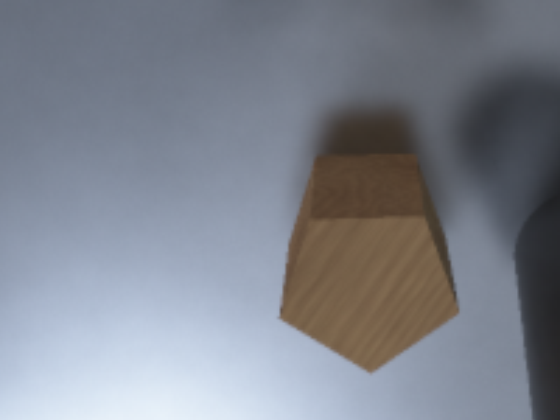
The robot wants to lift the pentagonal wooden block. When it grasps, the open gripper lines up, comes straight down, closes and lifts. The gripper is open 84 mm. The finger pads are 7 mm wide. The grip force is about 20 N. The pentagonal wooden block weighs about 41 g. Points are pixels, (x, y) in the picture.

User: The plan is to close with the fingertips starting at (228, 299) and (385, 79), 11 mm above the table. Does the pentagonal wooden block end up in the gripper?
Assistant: No
